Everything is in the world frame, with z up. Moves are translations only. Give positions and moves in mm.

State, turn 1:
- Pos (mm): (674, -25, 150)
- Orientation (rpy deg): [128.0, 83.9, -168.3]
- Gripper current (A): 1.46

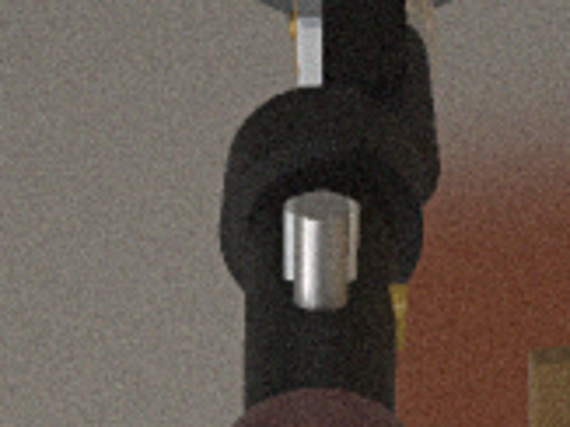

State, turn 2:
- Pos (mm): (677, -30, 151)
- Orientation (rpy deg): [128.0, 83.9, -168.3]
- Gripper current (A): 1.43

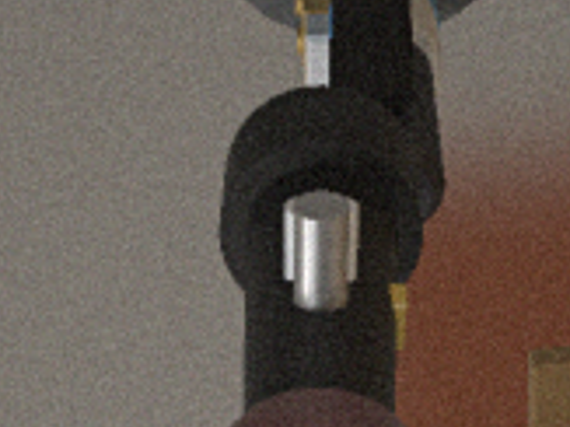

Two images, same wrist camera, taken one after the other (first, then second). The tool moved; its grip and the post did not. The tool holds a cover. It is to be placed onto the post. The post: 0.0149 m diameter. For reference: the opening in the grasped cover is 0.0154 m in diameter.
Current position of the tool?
(677, -30, 151)
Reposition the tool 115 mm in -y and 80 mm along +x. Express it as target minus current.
(80, -115, 0)
